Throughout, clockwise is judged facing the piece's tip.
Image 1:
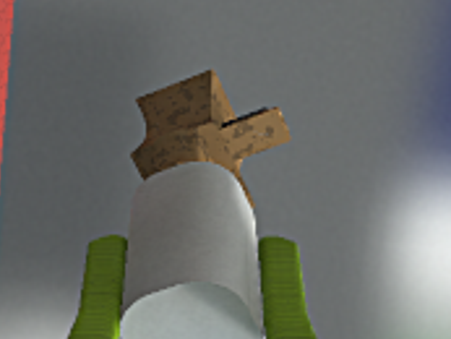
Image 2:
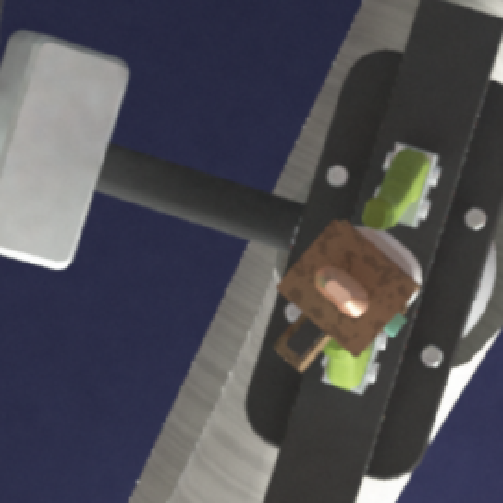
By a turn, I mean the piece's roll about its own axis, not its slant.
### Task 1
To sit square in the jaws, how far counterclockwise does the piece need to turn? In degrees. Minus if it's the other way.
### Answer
24
